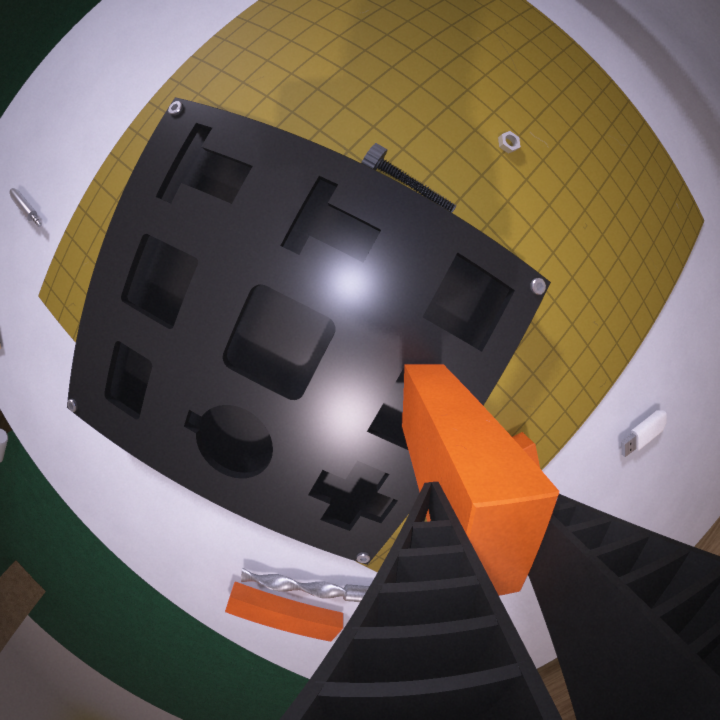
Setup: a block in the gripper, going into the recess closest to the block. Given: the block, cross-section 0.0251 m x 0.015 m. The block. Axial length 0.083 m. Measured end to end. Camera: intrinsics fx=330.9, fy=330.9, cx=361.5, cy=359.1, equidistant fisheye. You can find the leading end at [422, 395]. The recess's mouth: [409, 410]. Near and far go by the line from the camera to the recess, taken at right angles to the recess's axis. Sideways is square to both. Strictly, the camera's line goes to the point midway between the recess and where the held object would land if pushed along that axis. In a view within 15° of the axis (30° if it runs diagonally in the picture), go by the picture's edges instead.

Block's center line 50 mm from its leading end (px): [456, 461]
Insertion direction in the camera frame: [-0.03, -0.23, 0.97]
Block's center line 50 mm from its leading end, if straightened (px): [462, 461]
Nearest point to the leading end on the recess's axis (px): [410, 413]
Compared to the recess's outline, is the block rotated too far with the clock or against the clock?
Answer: against
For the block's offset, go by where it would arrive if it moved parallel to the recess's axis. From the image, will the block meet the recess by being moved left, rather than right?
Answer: Yes
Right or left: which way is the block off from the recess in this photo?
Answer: It's off to the right.
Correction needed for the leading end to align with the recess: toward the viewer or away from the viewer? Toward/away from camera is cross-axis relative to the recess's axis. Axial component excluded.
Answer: Away
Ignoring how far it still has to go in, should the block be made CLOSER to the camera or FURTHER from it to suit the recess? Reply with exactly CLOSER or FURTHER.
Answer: FURTHER
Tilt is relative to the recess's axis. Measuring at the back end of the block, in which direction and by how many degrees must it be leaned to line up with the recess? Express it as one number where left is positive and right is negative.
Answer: -2°
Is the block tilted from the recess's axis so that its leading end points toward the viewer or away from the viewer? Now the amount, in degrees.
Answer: Away, 1 degree
